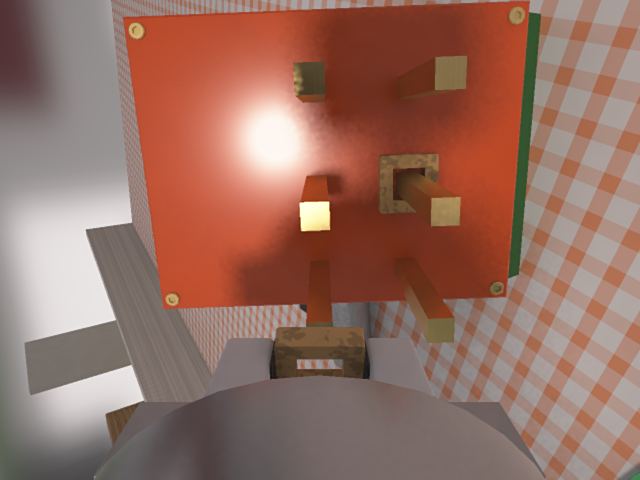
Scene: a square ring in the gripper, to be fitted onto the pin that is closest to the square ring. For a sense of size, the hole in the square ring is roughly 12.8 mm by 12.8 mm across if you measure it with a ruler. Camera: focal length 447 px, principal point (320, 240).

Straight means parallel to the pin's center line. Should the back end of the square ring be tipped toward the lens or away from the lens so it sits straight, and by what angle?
Toward the lens, 21.8°
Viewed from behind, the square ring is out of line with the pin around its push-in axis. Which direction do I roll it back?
Counterclockwise
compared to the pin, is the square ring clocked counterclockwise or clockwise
clockwise
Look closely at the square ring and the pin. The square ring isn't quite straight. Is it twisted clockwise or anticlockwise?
clockwise
